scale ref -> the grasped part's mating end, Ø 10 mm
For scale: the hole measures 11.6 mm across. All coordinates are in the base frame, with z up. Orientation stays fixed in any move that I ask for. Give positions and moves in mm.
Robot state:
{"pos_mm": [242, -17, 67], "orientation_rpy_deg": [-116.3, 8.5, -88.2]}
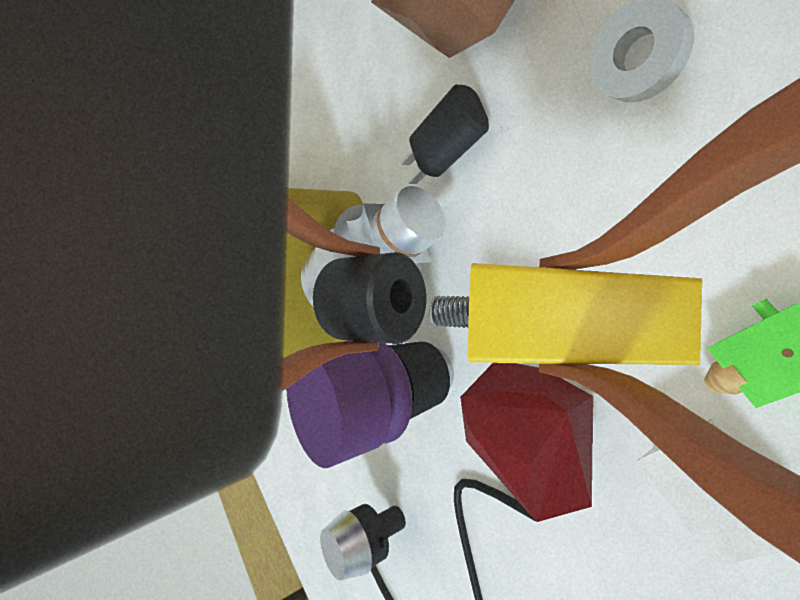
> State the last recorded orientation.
[-116.3, 8.5, -88.2]
